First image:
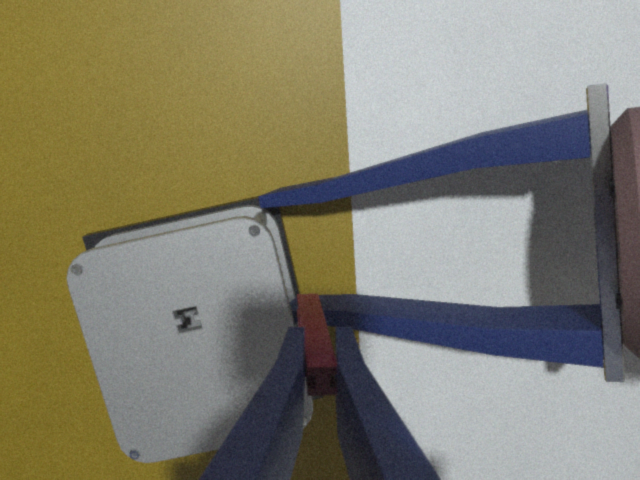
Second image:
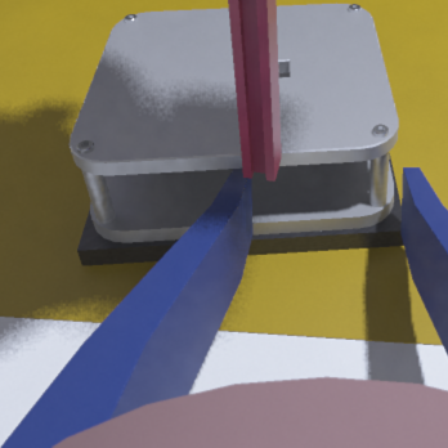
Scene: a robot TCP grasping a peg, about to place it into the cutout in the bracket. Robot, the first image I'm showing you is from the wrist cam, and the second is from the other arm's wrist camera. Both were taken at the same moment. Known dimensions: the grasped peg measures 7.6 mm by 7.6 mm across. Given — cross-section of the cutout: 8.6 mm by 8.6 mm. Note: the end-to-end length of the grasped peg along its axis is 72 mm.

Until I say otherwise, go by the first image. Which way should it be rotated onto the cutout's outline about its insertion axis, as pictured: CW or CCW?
CCW
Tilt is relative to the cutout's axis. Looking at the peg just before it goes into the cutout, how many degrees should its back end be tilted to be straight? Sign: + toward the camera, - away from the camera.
-4°
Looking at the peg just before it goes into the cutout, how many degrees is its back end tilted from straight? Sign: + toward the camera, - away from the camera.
+4°
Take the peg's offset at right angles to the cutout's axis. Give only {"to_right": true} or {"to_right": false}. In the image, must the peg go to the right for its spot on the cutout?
{"to_right": false}
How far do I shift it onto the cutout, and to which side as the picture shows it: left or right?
39 mm to the left
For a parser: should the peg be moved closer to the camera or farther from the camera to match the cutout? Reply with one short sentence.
It should be moved farther from the camera.
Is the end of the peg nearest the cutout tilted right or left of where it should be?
left
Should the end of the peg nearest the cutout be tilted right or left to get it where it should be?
right
